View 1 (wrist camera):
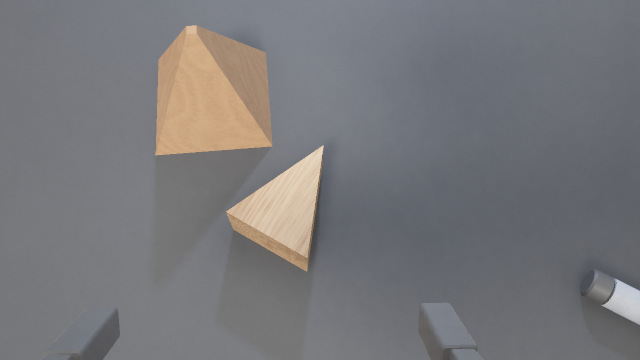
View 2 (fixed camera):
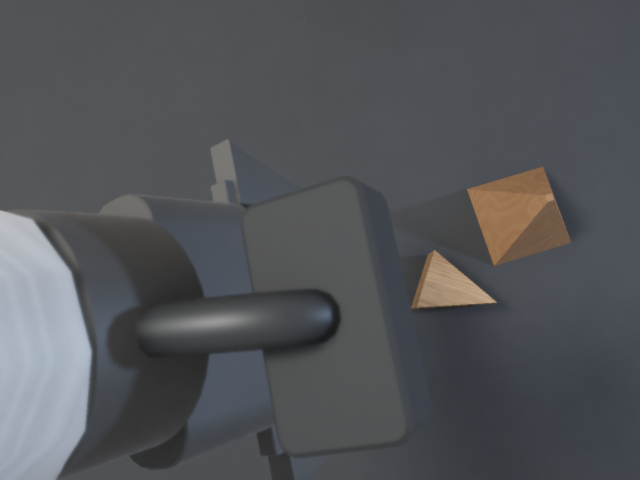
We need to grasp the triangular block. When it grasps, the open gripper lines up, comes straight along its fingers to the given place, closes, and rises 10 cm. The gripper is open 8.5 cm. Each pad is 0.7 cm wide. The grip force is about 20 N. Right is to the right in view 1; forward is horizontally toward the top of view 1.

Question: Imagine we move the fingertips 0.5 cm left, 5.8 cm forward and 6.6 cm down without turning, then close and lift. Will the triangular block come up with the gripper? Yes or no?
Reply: Yes

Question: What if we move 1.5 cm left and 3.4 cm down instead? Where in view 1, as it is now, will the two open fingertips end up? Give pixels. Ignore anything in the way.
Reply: (108, 335) and (354, 332)
